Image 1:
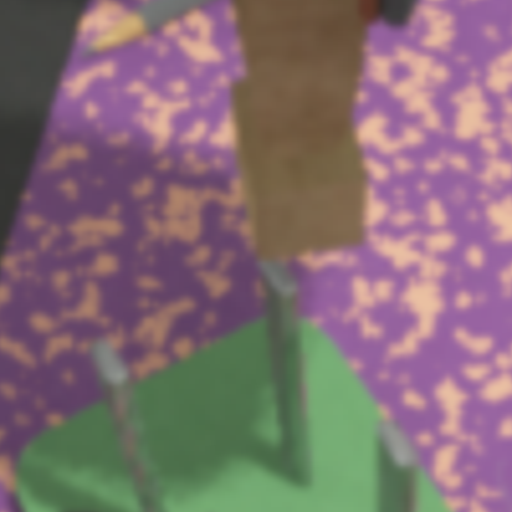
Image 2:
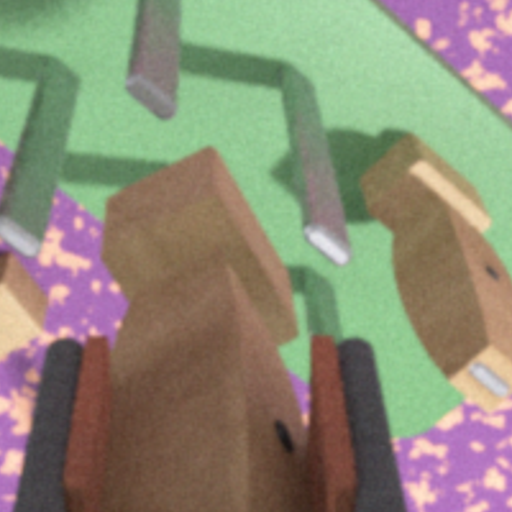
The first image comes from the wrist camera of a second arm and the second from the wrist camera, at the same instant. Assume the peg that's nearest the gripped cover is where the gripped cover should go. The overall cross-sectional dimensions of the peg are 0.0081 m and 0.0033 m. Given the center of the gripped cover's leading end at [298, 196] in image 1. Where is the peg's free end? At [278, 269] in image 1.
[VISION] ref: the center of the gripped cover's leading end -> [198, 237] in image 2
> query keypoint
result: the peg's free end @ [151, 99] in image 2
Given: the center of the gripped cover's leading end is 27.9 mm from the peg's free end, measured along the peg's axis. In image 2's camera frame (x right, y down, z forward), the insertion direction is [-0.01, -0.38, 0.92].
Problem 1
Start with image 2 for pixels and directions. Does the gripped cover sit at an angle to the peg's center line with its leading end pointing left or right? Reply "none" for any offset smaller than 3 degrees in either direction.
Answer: none

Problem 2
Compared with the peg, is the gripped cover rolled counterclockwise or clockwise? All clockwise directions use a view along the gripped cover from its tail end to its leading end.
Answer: clockwise

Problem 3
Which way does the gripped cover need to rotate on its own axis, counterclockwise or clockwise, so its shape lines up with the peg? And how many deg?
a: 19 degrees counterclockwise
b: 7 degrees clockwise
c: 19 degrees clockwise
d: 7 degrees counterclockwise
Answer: a

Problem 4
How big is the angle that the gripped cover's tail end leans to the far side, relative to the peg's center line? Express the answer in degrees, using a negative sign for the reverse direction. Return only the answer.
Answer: -2

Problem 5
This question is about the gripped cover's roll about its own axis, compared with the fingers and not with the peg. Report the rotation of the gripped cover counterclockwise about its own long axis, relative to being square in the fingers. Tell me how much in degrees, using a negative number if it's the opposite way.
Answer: 28

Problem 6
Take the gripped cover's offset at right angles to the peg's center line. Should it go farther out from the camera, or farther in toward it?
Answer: Farther in toward the camera, 5 mm.

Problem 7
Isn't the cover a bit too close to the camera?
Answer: No

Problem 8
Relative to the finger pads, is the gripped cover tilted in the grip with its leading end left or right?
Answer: left

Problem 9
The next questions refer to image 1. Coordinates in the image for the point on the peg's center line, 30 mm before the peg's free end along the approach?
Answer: [266, 141]

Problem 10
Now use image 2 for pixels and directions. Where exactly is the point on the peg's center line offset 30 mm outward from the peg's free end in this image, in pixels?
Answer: [142, 200]

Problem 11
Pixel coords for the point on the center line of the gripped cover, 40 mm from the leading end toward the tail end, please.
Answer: [208, 446]

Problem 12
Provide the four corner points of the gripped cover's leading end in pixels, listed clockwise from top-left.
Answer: [102, 198], [213, 141], [291, 275], [183, 328]

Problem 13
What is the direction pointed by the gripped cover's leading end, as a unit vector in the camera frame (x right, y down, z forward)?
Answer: [-0.03, -0.36, 0.93]

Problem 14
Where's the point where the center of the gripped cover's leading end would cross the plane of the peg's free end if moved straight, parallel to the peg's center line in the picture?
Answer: [198, 140]

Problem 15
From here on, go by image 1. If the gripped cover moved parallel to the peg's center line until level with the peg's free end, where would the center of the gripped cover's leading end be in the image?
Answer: [306, 312]

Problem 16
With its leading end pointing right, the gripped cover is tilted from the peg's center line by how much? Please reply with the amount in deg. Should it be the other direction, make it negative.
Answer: -2
